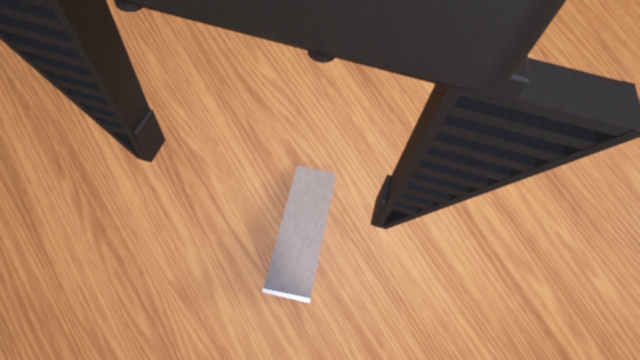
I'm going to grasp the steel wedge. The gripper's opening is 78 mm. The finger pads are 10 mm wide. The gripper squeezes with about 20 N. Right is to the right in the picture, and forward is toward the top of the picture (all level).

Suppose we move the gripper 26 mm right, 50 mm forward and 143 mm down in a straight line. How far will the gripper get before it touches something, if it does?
About 148 mm
